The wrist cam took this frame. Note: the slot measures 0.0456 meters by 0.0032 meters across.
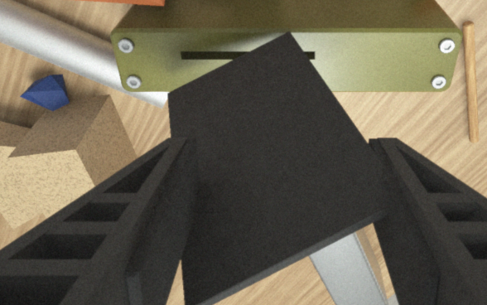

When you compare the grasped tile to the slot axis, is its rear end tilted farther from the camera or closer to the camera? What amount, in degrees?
4° closer
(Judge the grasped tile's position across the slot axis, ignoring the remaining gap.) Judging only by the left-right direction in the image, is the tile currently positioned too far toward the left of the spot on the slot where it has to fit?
Yes
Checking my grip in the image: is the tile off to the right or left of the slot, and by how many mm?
Left, 5 mm
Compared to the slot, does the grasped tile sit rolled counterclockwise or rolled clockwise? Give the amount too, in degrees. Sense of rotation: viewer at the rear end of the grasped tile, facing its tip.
22° counterclockwise
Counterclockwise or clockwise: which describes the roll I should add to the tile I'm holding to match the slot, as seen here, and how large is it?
Clockwise, 22°.
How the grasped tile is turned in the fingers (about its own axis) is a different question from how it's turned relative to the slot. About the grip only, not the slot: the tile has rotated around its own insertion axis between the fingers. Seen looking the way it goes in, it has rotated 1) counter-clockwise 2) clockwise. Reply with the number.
1
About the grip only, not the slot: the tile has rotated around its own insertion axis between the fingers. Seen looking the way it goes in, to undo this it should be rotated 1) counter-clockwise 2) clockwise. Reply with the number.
2
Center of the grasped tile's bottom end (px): (229, 64)
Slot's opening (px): (248, 55)
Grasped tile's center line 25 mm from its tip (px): (244, 105)
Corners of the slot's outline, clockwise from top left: (180, 51), (315, 51), (314, 59), (181, 59)
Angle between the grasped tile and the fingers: 20°
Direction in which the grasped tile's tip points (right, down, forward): [-0.26, -0.50, 0.82]
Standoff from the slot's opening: 7 mm
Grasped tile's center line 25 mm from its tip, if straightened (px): (220, 108)
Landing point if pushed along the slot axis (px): (231, 54)
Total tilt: 15°
